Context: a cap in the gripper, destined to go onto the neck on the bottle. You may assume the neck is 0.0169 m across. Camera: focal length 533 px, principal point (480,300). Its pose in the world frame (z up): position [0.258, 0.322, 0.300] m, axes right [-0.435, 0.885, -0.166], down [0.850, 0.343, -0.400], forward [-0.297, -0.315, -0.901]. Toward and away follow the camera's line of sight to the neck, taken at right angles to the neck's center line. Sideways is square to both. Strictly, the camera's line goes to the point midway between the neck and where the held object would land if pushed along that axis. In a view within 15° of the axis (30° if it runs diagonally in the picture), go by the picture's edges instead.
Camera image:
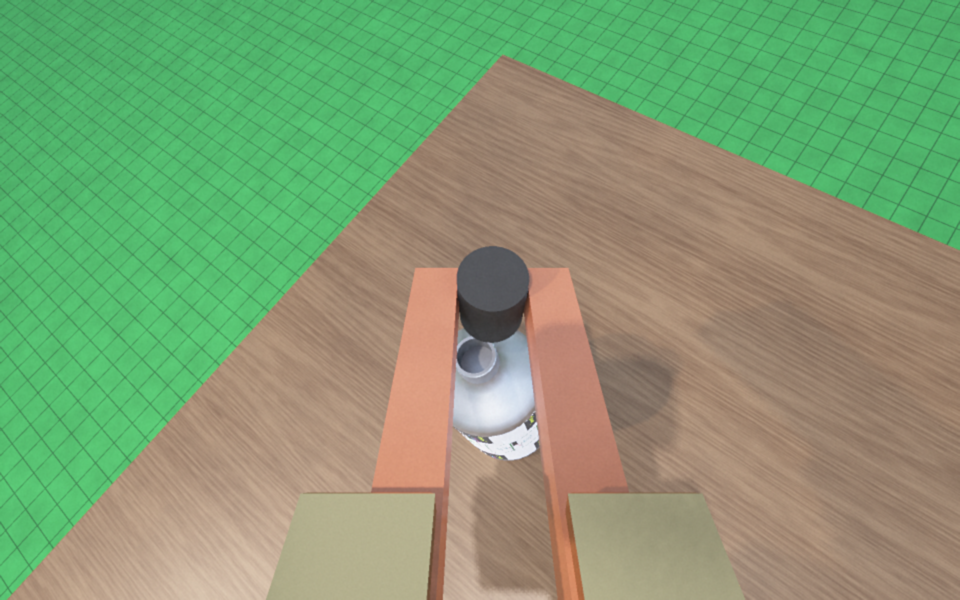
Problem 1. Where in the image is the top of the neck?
(474,355)

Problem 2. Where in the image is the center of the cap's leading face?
(491,313)

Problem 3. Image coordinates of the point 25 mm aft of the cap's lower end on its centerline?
(492,279)

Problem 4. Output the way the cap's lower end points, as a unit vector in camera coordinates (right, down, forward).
[0.00, 0.41, 0.91]

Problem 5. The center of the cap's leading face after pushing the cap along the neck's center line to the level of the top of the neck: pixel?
(501,340)

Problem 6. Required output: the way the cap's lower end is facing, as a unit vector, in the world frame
[0.08, -0.15, -0.99]

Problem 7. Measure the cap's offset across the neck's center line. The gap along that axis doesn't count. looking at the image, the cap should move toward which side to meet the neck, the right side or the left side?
the left side

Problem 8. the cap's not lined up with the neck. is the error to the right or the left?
to the right

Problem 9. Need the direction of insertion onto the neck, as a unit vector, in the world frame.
[0.00, 0.00, -1.00]

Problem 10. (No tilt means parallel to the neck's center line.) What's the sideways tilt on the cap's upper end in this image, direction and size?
Right, 9°

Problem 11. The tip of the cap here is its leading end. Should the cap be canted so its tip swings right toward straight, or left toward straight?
Right

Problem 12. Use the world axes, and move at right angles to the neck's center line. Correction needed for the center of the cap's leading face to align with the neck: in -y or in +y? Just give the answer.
-y
